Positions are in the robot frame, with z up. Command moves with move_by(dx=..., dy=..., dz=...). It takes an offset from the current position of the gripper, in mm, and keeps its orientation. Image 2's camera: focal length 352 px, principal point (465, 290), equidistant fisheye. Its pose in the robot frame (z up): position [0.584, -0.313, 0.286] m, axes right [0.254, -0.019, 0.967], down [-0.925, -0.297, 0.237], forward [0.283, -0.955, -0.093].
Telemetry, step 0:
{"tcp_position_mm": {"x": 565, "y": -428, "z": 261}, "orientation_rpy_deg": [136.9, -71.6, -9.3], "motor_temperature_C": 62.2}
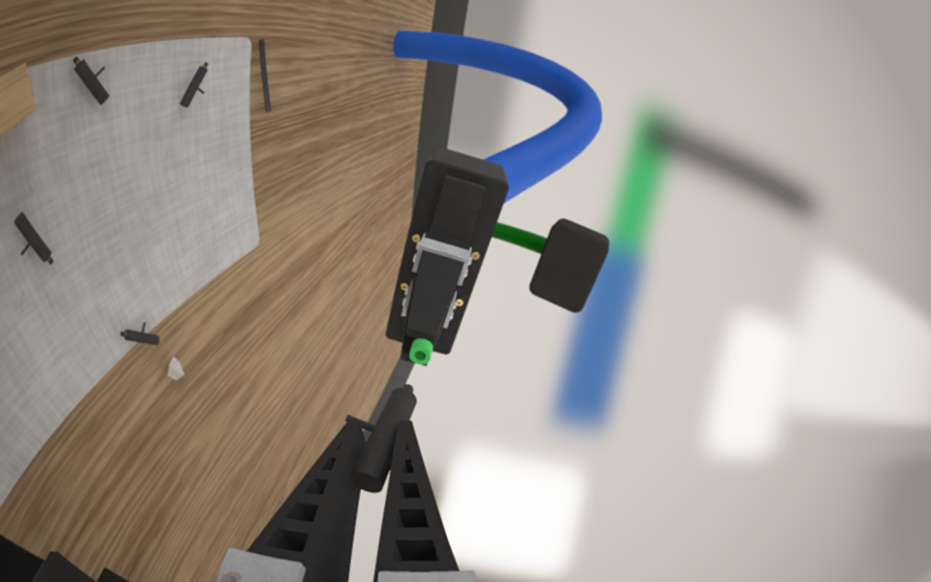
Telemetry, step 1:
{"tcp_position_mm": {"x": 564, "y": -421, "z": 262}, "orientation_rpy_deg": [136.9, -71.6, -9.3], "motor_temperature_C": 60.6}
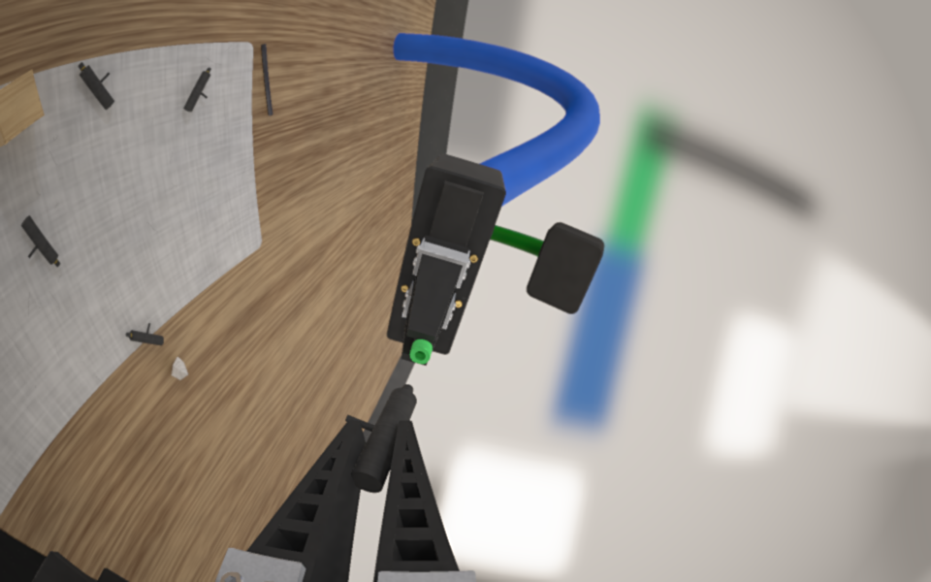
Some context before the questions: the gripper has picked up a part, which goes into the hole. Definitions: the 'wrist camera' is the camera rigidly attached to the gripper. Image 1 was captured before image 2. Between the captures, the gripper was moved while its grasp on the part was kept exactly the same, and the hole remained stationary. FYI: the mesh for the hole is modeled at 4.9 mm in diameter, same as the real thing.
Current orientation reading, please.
[136.9, -71.6, -9.3]

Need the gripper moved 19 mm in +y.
move_by(dx=0, dy=19, dz=0)
